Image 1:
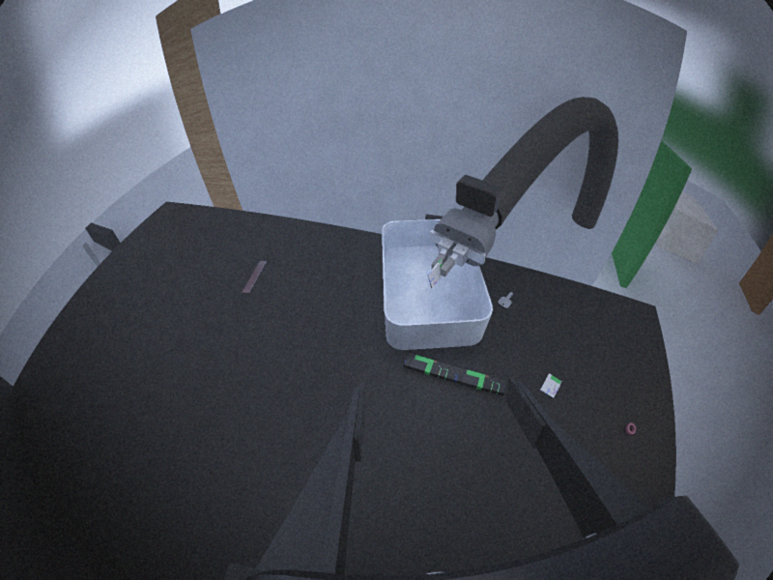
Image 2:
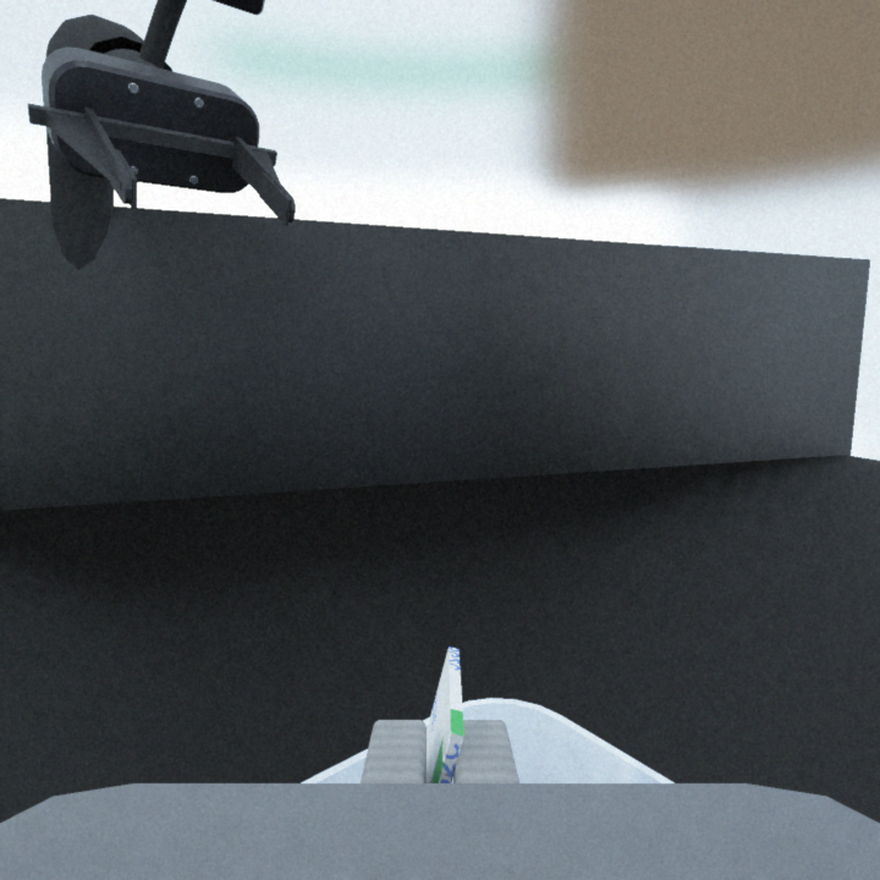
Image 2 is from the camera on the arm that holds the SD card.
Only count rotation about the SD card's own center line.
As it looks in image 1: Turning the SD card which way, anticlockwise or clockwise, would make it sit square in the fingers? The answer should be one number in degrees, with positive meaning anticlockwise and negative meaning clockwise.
-14
